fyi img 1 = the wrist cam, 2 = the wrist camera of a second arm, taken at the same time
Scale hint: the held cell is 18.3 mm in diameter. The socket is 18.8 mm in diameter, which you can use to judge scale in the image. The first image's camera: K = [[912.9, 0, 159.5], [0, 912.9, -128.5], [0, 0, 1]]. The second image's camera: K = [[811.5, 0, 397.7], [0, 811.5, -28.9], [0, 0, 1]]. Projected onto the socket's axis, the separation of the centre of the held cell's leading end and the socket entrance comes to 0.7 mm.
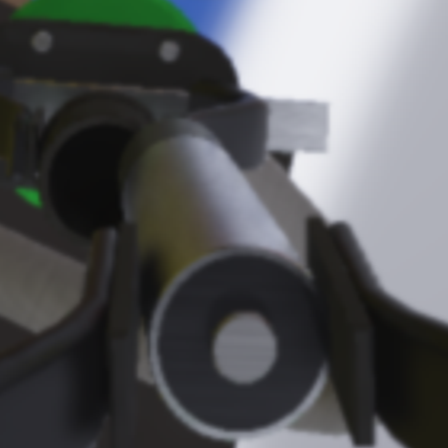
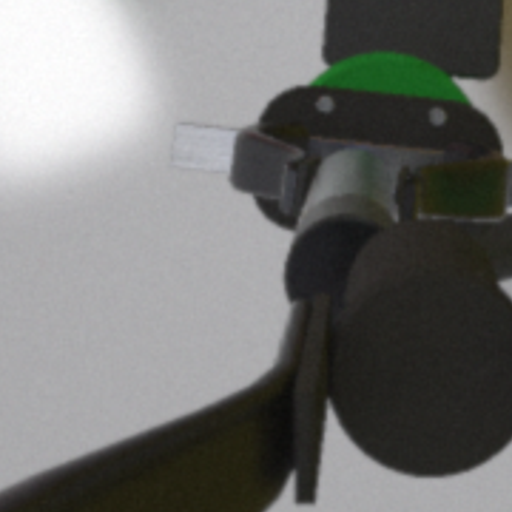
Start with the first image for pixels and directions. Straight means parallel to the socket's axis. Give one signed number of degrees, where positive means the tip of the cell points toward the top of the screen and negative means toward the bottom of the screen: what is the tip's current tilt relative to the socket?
3.4
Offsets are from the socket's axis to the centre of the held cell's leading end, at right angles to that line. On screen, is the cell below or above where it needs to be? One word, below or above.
above
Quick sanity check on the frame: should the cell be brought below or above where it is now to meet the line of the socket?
Below
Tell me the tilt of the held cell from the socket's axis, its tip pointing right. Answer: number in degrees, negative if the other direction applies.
-0.8
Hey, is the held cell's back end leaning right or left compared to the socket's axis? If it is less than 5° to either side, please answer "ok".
ok
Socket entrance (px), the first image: (104,181)
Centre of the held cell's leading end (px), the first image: (173,173)
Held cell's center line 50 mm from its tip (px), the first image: (218,284)
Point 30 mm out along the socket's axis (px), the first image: (106,226)
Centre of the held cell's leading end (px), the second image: (344,276)
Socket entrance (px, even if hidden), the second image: (422,292)
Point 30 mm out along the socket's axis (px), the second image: (414,229)
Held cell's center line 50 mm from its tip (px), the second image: (351,203)
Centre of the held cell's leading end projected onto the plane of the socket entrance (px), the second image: (344,278)
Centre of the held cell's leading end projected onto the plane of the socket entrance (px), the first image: (173,172)
